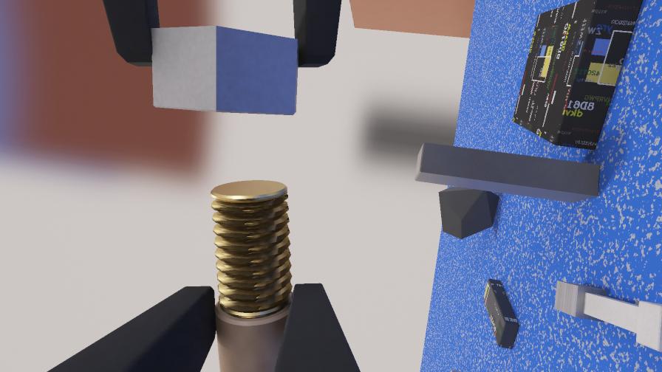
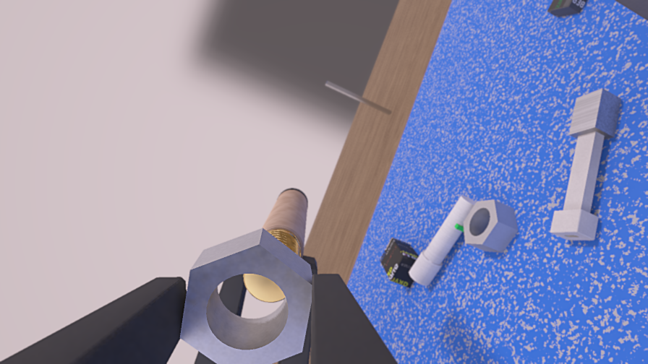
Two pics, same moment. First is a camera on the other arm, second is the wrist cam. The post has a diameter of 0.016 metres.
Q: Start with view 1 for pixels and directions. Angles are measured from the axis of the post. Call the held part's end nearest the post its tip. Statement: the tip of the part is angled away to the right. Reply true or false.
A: false

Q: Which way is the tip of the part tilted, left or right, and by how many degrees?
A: Left, 4 degrees

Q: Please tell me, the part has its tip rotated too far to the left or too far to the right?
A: Too far to the left.

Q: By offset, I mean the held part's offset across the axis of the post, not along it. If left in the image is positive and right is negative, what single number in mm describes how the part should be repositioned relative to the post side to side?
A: -2.5 mm

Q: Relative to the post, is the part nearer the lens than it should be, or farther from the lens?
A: Farther

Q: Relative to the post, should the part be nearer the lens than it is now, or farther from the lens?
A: Nearer

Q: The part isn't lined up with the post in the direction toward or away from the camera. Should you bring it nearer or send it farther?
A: Nearer
